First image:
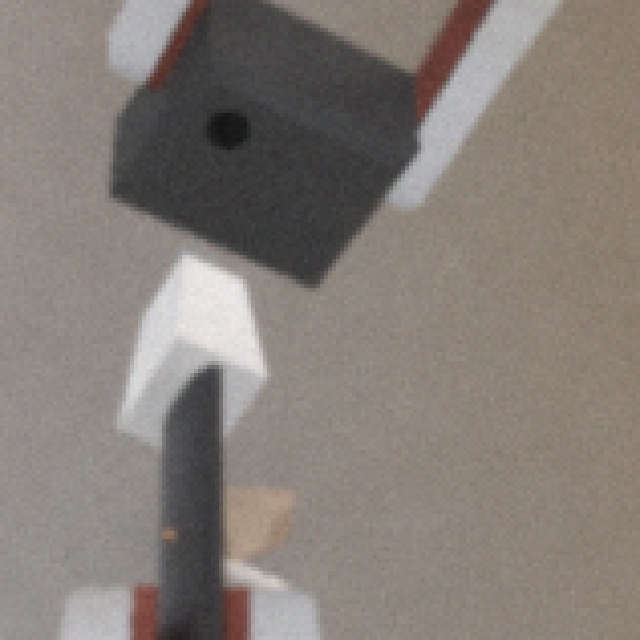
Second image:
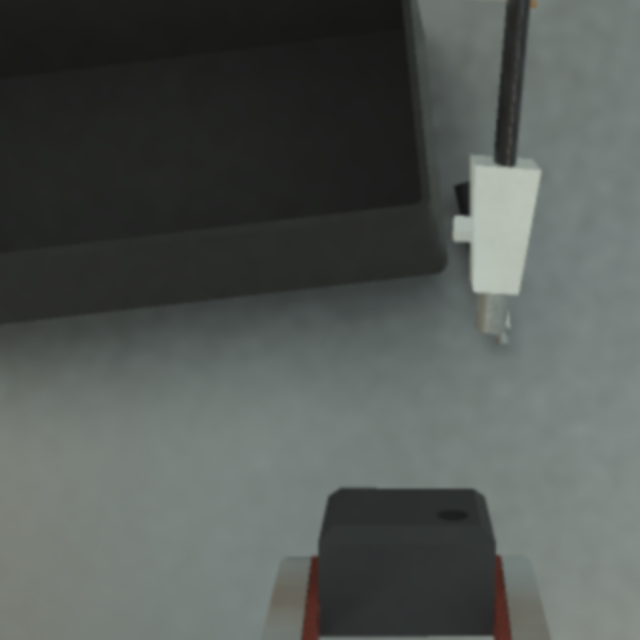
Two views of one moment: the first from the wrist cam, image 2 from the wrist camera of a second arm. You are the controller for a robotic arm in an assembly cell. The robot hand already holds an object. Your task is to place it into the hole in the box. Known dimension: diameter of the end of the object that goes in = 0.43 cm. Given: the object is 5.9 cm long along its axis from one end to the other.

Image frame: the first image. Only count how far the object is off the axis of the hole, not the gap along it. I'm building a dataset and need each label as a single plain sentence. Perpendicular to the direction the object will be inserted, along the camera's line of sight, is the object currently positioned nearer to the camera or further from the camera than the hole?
It is positioned nearer to the camera.

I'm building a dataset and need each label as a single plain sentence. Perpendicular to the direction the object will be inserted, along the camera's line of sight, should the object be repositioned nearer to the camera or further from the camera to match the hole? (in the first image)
It should be repositioned further from the camera.

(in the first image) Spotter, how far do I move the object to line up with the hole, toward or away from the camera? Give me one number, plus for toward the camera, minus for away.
-4.3 mm

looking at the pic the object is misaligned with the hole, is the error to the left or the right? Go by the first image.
to the left

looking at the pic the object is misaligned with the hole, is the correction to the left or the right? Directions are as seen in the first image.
to the right

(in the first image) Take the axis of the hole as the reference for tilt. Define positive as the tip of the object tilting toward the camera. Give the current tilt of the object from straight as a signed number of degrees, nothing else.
-8

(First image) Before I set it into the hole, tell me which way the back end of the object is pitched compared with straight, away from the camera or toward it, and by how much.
Toward the camera by 8°

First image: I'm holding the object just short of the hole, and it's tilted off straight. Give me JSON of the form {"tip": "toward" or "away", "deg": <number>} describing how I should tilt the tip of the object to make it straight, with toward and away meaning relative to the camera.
{"tip": "toward", "deg": 8}
